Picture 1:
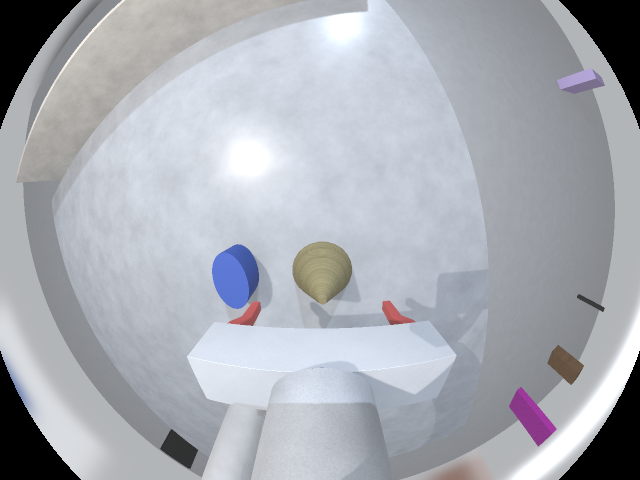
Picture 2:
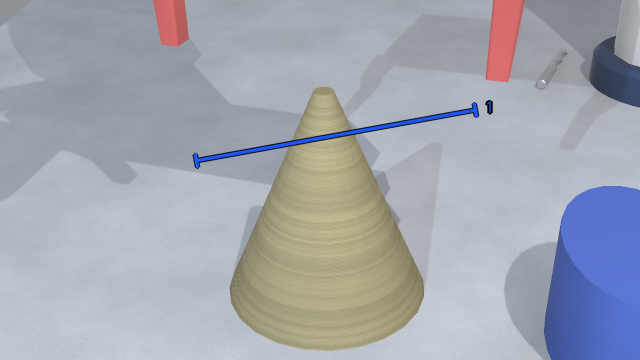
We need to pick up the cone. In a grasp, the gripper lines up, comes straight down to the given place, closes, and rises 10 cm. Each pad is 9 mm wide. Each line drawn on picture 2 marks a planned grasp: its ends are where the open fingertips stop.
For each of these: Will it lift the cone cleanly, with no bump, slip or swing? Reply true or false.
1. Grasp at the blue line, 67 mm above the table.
true
